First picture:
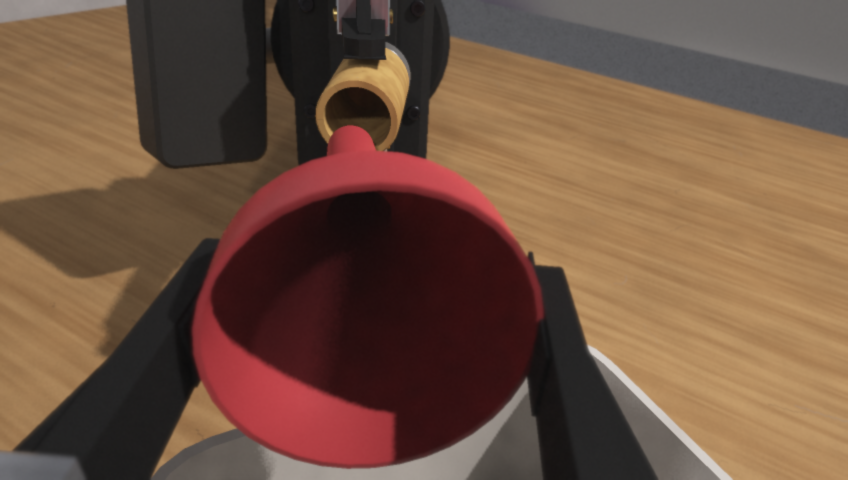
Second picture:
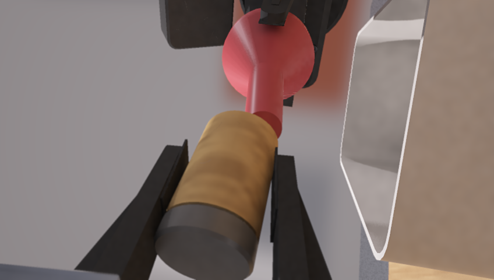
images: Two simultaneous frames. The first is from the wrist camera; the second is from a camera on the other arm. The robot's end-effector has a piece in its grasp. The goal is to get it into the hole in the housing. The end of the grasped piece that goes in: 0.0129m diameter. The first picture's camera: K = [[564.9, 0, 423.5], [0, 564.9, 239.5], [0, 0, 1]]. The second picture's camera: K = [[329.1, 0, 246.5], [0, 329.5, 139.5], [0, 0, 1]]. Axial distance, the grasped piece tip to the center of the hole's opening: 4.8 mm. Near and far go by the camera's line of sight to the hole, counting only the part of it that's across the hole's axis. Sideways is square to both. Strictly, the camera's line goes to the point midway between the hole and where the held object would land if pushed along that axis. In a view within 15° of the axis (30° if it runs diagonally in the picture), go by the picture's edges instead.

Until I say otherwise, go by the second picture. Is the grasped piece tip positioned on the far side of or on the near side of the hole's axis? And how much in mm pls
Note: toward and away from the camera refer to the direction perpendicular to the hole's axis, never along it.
2 mm to the near side
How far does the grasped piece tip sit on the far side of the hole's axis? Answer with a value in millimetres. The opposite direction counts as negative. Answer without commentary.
-2
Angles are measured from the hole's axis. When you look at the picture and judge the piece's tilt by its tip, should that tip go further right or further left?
The tip should go further left.
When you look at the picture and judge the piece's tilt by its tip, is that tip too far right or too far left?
The tip is too far right.
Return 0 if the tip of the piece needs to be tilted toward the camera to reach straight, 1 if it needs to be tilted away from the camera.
1
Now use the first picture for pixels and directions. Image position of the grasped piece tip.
(350, 147)
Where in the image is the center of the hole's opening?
(357, 120)
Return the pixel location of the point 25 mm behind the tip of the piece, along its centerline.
(356, 189)
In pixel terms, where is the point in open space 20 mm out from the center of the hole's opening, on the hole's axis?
(341, 157)
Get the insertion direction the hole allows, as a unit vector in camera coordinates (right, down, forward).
[0.06, -0.55, 0.83]
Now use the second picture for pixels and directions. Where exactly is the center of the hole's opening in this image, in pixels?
(241, 139)
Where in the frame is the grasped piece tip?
(262, 128)
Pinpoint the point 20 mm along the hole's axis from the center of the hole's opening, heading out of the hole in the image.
(255, 96)
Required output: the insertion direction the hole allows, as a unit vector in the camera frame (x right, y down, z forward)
[-0.20, 0.65, -0.73]
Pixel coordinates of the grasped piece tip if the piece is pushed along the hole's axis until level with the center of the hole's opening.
(259, 140)
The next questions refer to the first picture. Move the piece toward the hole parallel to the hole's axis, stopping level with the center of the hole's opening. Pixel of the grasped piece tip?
(354, 139)
